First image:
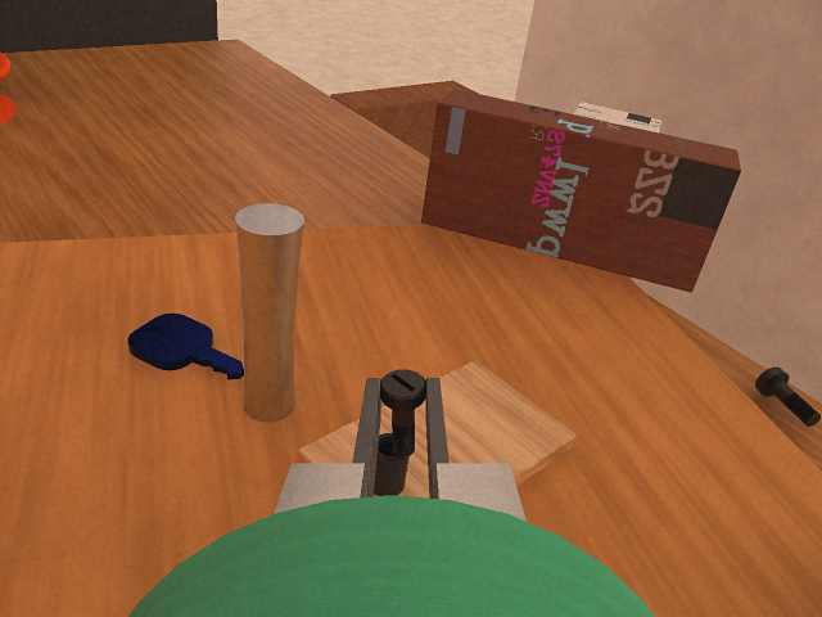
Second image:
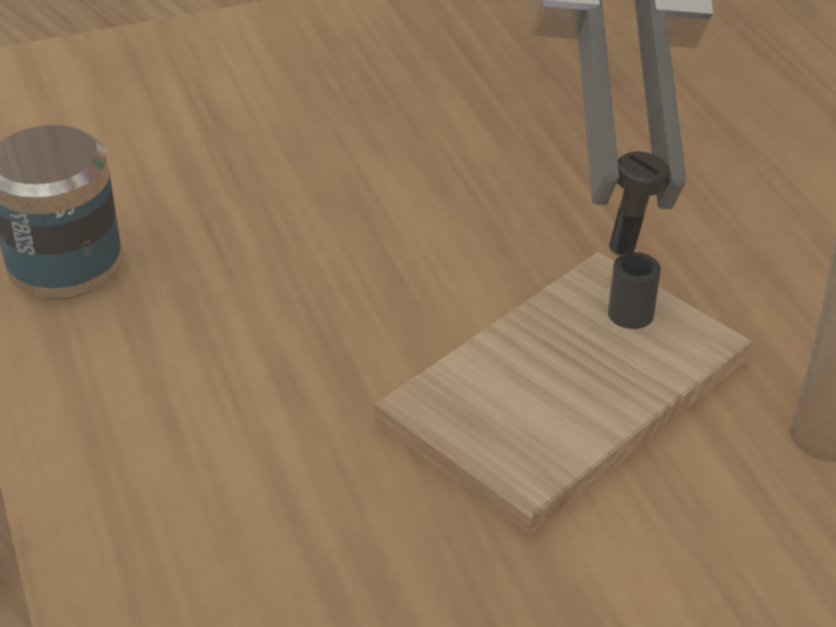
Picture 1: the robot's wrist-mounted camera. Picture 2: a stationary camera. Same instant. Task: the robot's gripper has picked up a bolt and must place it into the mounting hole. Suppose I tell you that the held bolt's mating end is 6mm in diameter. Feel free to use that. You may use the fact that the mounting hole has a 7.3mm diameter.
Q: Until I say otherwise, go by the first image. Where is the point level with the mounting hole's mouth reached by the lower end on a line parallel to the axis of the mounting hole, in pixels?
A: [402, 456]
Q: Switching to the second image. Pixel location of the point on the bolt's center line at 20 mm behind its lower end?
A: [641, 176]
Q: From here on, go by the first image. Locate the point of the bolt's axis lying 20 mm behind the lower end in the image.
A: [403, 391]
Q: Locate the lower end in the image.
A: [403, 449]
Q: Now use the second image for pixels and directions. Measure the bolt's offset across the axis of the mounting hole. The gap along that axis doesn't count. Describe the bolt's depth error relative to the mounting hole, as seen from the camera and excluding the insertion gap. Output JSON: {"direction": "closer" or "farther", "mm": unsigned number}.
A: {"direction": "farther", "mm": 2}
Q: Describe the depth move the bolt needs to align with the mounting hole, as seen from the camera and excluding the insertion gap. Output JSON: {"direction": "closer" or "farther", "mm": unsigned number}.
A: {"direction": "closer", "mm": 2}
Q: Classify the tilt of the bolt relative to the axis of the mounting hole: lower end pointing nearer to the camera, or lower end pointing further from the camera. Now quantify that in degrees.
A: Nearer, 2°
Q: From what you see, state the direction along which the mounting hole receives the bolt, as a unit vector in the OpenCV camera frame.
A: [-0.01, 0.75, 0.66]
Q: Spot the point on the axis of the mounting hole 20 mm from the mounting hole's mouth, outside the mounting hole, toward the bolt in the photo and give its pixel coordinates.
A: [647, 193]
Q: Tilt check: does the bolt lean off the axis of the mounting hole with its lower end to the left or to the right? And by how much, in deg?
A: Left, 6°
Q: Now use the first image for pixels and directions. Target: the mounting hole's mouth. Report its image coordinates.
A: [390, 446]
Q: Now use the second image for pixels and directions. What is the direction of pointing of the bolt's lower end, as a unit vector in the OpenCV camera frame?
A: [-0.12, 0.75, 0.64]
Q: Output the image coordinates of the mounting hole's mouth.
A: [637, 265]
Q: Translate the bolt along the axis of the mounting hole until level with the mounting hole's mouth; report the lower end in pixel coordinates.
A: [620, 257]
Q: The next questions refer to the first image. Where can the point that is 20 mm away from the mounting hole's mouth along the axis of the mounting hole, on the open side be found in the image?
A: [398, 389]
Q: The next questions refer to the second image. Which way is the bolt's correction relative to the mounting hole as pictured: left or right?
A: Right
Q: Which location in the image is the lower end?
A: [621, 248]
